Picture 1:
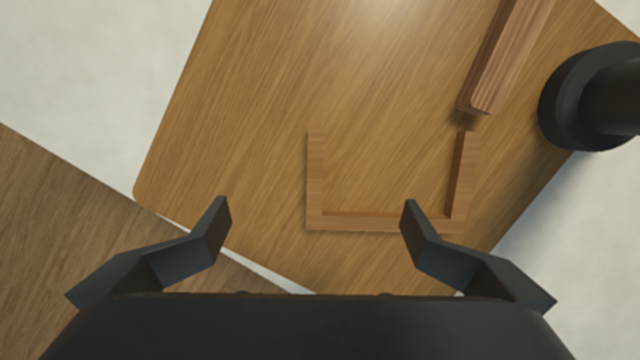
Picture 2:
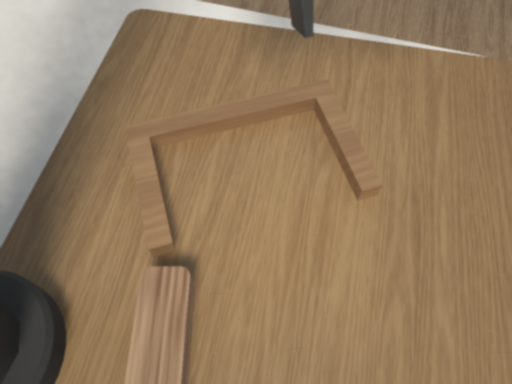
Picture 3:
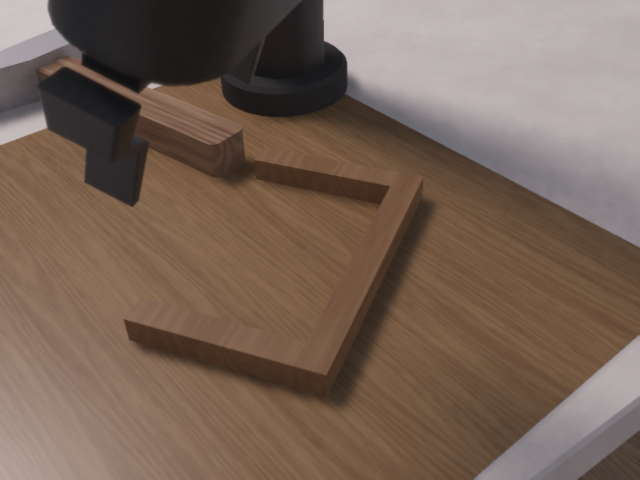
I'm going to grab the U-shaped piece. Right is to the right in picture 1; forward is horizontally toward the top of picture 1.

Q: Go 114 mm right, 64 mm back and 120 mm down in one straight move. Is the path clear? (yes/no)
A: no
